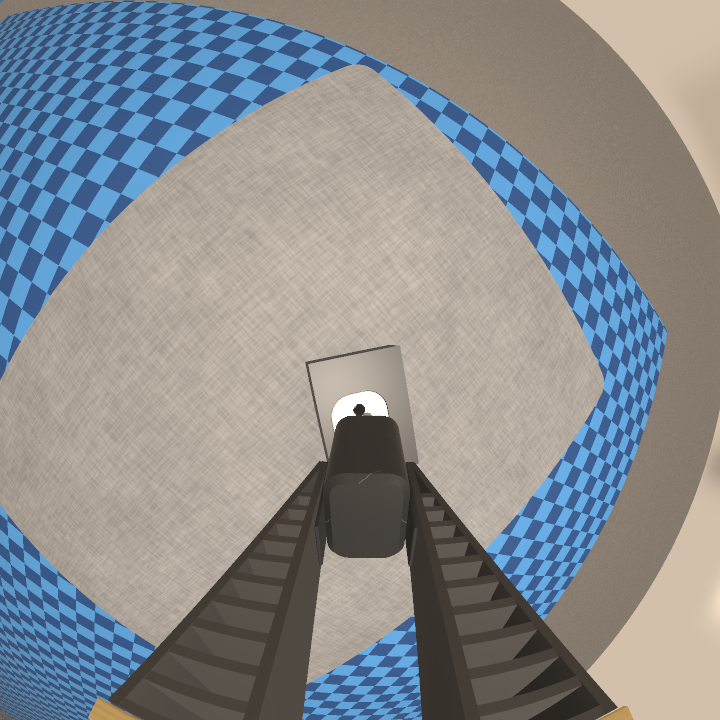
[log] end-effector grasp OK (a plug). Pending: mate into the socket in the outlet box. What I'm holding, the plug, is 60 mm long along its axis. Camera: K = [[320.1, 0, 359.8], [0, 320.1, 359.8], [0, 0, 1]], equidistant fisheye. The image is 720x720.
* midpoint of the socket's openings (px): [362, 427]
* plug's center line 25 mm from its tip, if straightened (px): [383, 451]
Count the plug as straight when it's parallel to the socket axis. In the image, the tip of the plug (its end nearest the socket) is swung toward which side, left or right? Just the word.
right
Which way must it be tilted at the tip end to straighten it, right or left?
left
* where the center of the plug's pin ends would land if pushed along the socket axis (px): [360, 427]
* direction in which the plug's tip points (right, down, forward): [0.02, -0.26, 0.97]
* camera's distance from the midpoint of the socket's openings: 16.3 cm
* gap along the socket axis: 12.9 mm
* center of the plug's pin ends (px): [367, 434]
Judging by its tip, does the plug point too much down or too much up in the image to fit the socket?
up
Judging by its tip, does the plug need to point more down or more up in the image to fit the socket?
down
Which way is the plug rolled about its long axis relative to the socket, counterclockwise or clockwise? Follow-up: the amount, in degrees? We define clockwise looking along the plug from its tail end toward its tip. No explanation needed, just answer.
9° clockwise
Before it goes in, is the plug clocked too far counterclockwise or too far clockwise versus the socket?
clockwise
